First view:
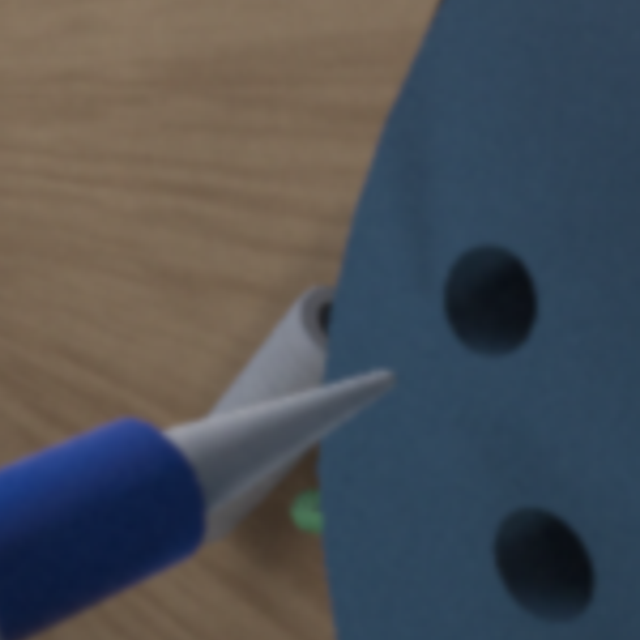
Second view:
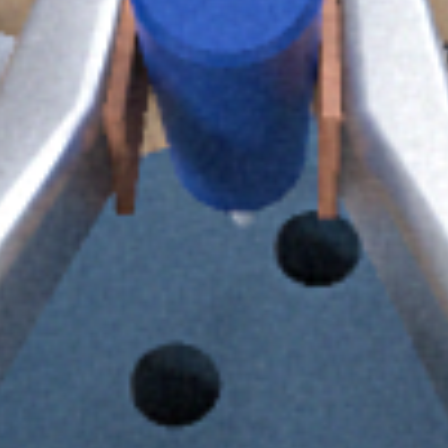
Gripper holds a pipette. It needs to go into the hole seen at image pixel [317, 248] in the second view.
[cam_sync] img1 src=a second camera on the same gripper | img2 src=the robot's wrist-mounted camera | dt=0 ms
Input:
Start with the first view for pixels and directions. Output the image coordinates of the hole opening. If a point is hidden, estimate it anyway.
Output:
(488, 301)

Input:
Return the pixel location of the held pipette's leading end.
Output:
(387, 379)

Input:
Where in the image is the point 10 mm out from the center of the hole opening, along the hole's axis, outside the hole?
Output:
(421, 310)

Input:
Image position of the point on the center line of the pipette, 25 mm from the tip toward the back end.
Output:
(255, 440)

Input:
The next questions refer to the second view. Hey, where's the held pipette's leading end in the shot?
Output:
(244, 219)

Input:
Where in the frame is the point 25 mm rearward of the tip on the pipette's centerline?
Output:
(241, 181)

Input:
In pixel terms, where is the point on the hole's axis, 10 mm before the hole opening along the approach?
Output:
(318, 219)

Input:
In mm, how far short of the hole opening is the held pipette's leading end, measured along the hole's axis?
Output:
9.0 mm

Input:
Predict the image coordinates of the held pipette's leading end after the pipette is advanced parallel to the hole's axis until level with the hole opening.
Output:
(245, 245)

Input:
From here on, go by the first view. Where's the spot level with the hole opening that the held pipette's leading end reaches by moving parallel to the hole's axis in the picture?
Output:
(445, 370)

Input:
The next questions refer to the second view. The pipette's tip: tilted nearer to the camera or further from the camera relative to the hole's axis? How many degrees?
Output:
16 deg further

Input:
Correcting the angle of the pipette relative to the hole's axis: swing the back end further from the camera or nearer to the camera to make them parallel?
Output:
Further

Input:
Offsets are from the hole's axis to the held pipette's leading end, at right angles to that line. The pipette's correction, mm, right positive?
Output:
11.7 mm

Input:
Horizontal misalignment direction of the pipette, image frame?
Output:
left

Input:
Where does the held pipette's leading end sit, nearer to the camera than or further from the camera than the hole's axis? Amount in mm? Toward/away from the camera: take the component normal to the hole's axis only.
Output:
0.5 mm further

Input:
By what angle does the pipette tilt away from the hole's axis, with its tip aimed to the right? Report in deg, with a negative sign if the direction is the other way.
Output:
-1
